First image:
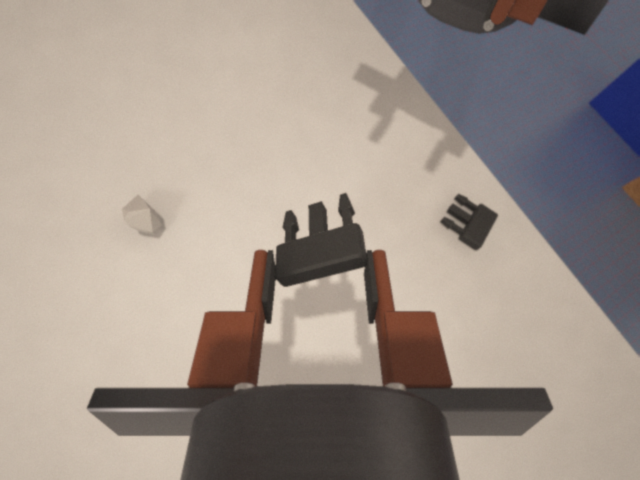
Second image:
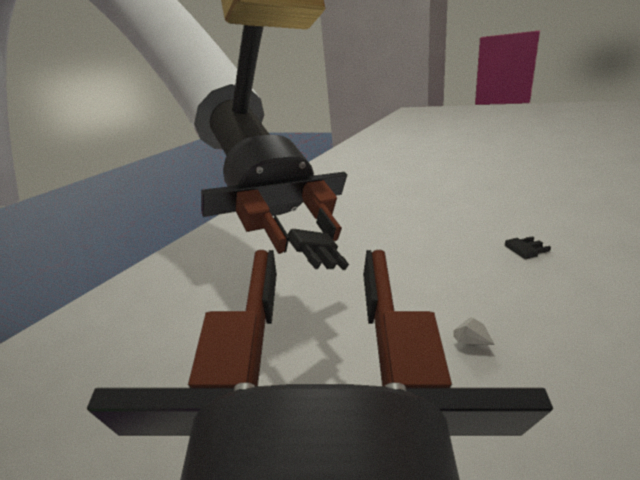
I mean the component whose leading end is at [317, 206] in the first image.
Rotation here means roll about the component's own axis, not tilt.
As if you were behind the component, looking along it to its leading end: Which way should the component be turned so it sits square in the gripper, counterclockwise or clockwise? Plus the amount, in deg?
clockwise, 21.9°

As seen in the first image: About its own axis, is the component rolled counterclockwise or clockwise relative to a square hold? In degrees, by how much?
counterclockwise, 21.9°

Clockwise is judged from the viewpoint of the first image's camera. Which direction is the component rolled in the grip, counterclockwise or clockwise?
counterclockwise

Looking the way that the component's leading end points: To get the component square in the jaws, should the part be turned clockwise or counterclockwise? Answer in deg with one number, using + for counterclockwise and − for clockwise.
-21.9
